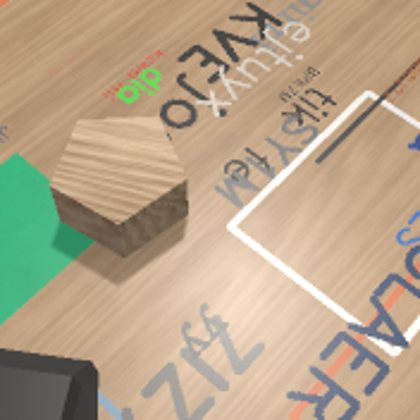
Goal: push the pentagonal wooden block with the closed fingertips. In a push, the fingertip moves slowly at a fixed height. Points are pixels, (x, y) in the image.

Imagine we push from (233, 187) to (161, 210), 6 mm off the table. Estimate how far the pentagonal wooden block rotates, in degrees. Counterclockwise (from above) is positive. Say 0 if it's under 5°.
-13
